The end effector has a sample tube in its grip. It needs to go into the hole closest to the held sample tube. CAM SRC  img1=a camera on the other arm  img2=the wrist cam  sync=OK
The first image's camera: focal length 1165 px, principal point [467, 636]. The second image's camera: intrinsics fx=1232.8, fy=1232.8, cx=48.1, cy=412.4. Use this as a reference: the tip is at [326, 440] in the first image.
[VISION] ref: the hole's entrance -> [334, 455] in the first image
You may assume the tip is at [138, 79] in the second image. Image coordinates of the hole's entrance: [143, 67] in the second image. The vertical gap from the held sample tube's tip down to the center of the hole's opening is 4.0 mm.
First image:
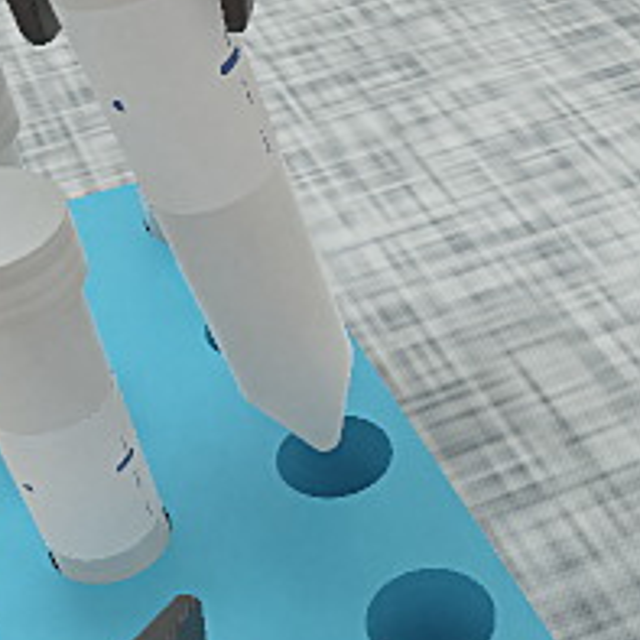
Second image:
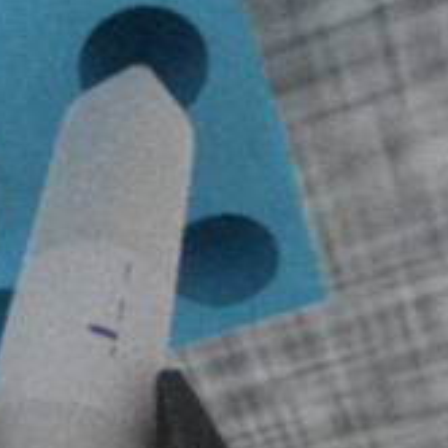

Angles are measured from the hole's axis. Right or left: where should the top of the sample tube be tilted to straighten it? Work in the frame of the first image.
right
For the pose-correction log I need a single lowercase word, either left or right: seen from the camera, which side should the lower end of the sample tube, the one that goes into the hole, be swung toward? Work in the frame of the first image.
left
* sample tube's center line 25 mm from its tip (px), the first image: [283, 339]
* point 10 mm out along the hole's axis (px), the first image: [327, 416]
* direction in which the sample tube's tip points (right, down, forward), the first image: [0.19, 0.55, 0.81]
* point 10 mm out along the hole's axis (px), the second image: [146, 97]
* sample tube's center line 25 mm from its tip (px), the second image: [121, 163]
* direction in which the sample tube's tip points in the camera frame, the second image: [0.16, -0.70, 0.69]
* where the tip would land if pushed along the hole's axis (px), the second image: [137, 68]
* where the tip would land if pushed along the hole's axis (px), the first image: [329, 455]
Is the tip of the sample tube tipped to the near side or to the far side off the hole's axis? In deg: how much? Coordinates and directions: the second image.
1 degree to the near side
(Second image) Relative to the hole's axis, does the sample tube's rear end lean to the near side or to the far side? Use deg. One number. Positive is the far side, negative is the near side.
1
